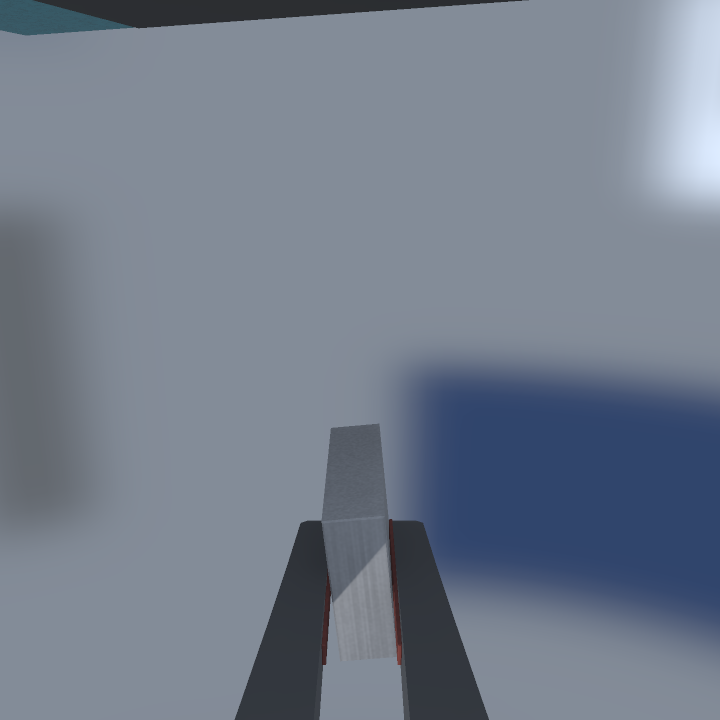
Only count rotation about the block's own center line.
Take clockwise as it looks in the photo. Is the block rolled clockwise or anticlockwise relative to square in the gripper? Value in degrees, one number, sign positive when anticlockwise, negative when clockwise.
+6
